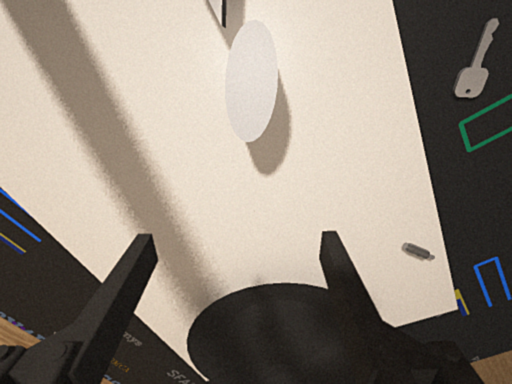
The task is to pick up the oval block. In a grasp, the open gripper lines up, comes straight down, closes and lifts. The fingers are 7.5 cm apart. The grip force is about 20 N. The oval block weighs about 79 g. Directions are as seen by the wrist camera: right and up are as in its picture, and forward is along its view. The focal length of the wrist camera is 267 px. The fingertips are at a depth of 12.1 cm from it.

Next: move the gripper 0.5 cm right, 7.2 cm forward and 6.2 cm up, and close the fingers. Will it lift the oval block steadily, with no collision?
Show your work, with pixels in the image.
Open fingertips: (200, 141) and (303, 139)
Their height above the table: 4.7 cm
Way in: clear.
Between the pads: nothing. They close 0.6 cm short of it.
Answer: No.

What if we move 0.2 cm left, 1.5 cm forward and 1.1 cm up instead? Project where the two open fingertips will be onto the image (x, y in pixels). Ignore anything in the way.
(162, 219) and (309, 216)

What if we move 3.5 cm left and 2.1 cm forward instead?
(104, 239) and (244, 237)

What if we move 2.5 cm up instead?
(155, 193) and (320, 190)

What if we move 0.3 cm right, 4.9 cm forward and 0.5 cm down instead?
(189, 239) and (306, 237)
